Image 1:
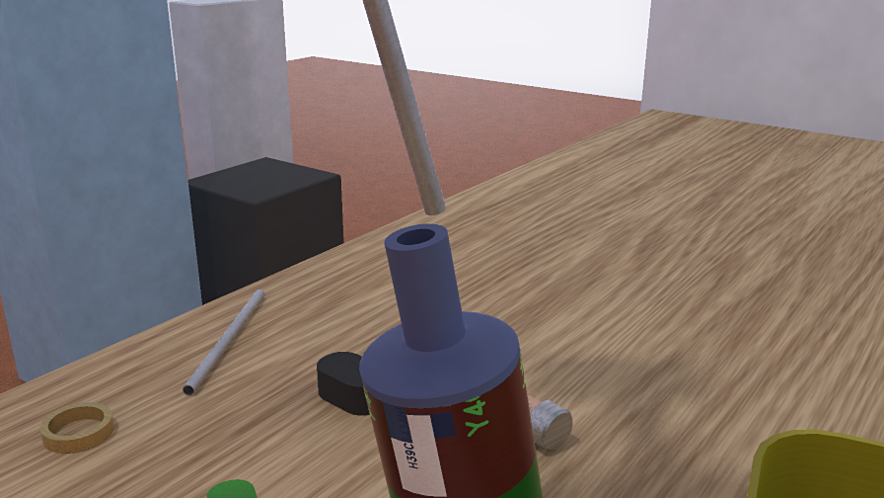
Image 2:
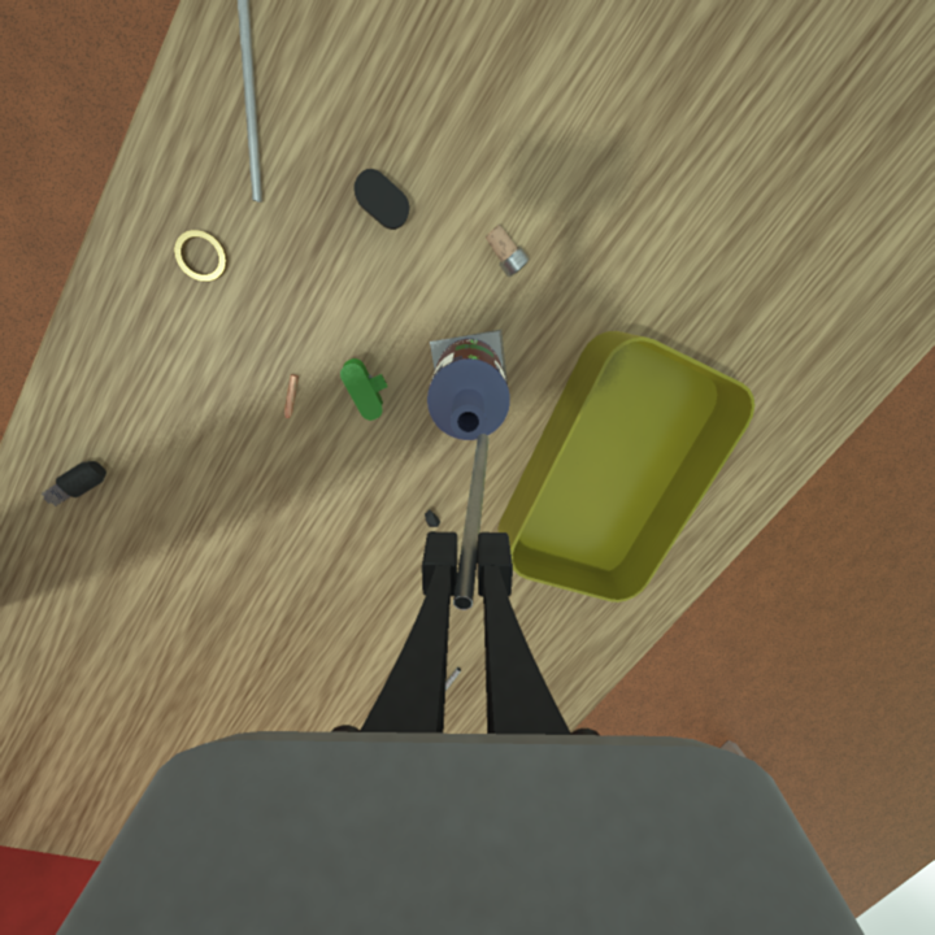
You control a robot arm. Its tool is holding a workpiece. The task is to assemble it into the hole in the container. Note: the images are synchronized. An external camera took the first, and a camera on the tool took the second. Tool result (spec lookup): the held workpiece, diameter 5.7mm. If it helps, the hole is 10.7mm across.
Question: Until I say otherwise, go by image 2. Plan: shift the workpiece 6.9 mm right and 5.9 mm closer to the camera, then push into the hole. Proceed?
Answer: No. That move goes the wrong way. Swing the workpiece's back end 5° right and 6° closer to the camera, pivoting on its tip. Shift the workpiece 6.9 mm left and 5.9 mm closer to the camera. Then push it straight in.
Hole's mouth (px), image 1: x=415, y=236
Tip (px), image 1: x=435, y=210
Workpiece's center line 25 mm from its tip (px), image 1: x=410, y=122
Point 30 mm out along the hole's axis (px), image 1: x=394, y=130
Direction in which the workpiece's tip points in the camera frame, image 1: [0.25, 0.84, 0.48]
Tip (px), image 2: x=483, y=439
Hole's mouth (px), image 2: x=468, y=421
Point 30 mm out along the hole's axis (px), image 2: x=467, y=444
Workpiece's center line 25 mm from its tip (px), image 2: x=479, y=465
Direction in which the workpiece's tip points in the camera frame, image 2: [0.09, -0.51, 0.86]
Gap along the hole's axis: 8.8 mm
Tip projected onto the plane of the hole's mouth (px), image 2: x=482, y=432
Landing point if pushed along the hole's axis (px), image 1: x=441, y=240
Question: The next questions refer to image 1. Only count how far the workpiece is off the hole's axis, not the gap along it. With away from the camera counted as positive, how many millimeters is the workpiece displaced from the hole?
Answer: -6.3 mm
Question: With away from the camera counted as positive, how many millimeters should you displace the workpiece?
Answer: 6.3 mm
